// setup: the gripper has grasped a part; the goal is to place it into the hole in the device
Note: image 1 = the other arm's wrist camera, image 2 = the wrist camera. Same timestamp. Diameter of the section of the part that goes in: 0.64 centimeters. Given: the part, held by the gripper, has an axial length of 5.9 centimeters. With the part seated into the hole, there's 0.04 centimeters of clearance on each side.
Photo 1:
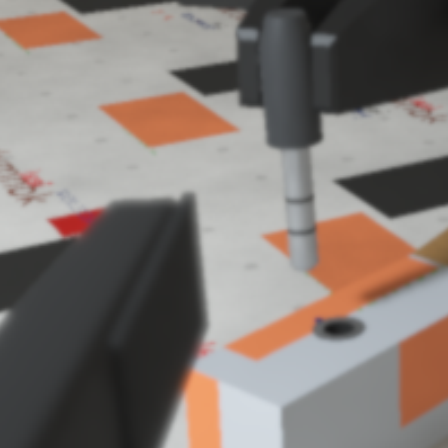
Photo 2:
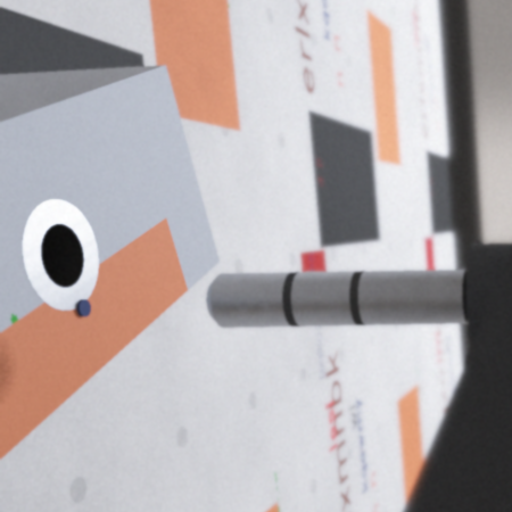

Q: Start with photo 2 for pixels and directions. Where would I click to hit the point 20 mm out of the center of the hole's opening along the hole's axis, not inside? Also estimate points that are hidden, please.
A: (241, 247)

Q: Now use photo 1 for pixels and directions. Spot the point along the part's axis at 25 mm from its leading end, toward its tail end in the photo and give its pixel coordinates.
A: (296, 162)

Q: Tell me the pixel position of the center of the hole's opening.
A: (338, 328)

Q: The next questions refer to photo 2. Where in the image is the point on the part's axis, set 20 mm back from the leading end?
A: (387, 297)

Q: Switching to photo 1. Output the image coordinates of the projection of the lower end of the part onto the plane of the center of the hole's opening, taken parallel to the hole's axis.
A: (306, 323)

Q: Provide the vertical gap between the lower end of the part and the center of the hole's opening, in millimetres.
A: 14.0 mm

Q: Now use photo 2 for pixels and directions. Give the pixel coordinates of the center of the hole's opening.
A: (62, 255)

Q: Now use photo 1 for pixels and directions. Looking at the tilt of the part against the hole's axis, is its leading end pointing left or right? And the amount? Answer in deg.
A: Right, 2°

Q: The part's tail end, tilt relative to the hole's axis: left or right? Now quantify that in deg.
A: Left, 2°

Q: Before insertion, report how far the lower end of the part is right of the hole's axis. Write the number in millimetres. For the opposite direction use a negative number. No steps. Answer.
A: -7.1

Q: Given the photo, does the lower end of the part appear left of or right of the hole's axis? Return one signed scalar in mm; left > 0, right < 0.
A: 7.1

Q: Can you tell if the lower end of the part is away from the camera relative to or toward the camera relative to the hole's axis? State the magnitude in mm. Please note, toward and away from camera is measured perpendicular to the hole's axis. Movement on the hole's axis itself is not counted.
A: Away, 3.4 mm

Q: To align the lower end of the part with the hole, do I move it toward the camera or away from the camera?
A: Toward

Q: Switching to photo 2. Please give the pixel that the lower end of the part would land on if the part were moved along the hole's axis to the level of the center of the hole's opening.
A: (97, 305)

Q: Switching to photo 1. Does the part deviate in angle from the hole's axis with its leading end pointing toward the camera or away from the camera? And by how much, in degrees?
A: Toward, 1°

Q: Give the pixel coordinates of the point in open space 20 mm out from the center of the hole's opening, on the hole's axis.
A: (336, 246)

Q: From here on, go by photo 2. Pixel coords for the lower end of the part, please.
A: (215, 300)

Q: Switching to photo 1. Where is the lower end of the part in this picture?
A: (304, 267)
